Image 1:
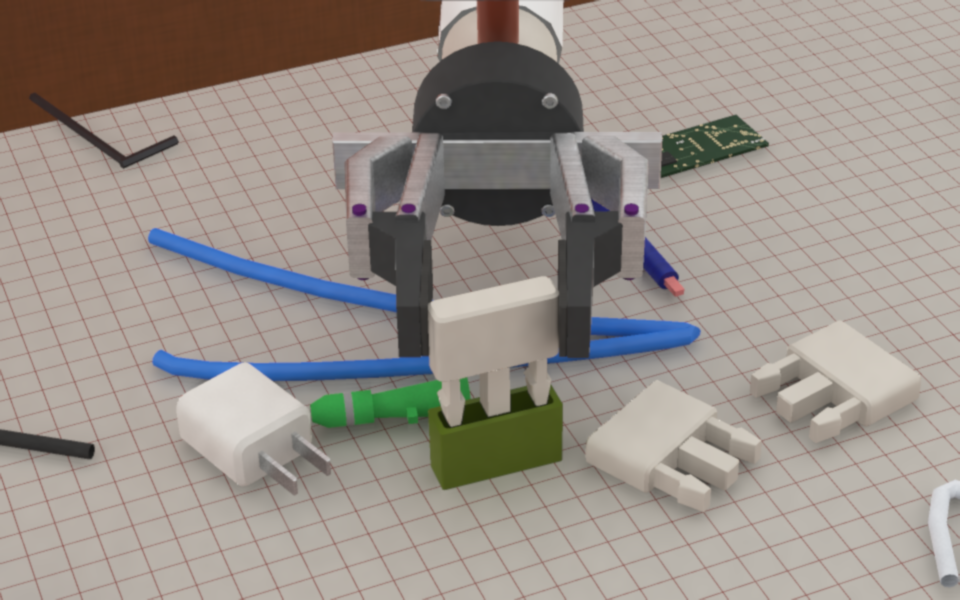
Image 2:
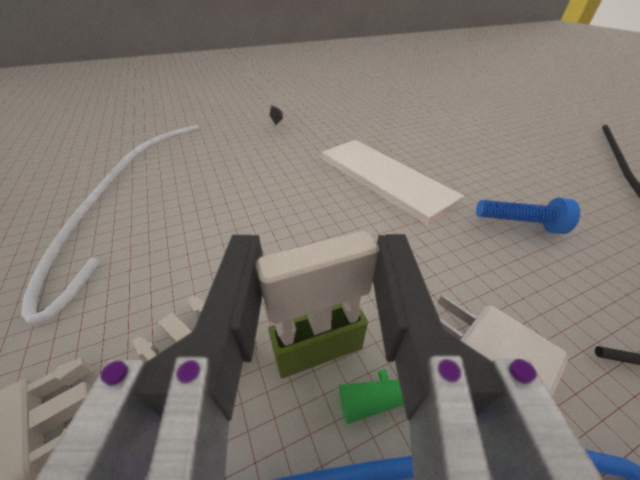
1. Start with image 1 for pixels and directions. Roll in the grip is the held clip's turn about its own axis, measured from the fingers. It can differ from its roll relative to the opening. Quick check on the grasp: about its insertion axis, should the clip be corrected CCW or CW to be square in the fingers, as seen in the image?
CW
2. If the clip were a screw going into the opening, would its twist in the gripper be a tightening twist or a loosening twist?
It would be a loosening twist of 20 degrees.
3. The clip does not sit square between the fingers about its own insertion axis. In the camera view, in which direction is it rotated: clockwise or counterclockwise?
Counterclockwise
